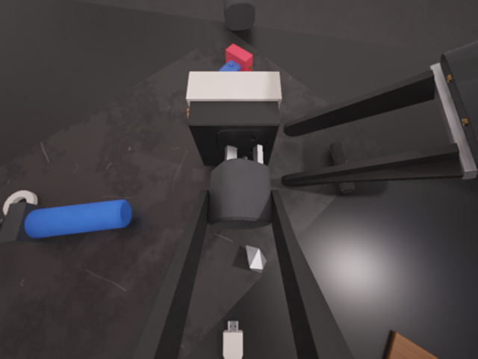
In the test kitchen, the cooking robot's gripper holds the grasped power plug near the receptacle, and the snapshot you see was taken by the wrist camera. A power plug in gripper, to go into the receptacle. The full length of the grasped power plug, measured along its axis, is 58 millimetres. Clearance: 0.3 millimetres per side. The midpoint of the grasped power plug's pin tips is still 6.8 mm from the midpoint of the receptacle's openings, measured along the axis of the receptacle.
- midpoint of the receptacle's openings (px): [241, 145]
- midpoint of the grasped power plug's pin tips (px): [239, 149]
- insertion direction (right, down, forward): [0.00, -0.92, 0.39]
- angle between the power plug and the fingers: 44°
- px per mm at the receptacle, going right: 1.2
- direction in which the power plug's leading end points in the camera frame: [0.00, -0.92, 0.39]
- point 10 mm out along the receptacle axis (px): [241, 156]
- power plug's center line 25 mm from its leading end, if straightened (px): [239, 179]
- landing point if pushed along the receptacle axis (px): [239, 142]

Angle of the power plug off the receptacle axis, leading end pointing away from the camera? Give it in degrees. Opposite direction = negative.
0

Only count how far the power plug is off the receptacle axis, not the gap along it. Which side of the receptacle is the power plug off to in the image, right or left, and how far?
Left, 1.6 mm

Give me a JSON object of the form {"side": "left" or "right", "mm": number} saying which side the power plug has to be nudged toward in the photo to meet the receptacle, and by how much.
{"side": "right", "mm": 1.6}

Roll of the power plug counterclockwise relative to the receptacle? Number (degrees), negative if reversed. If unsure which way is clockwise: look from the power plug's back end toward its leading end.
-29

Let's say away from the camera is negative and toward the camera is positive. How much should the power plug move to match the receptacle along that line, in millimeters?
-5.2 mm

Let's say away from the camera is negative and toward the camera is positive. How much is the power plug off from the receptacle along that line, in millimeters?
+5.2 mm

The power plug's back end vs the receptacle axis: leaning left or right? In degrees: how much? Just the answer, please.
0°
